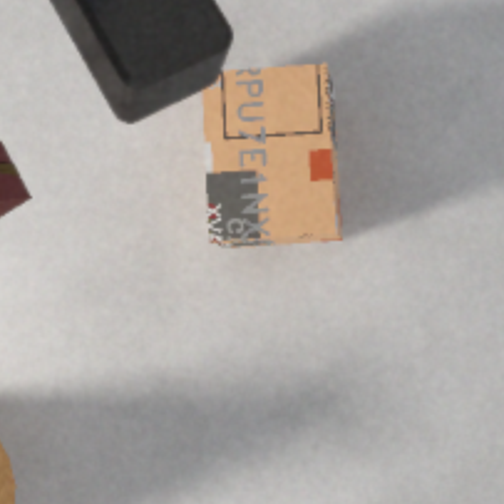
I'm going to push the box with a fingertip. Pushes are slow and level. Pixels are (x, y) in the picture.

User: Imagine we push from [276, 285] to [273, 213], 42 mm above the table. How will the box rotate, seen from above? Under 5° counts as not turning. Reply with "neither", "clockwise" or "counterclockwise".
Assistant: neither

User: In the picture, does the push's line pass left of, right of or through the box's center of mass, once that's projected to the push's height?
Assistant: Through it

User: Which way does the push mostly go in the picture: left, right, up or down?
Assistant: up
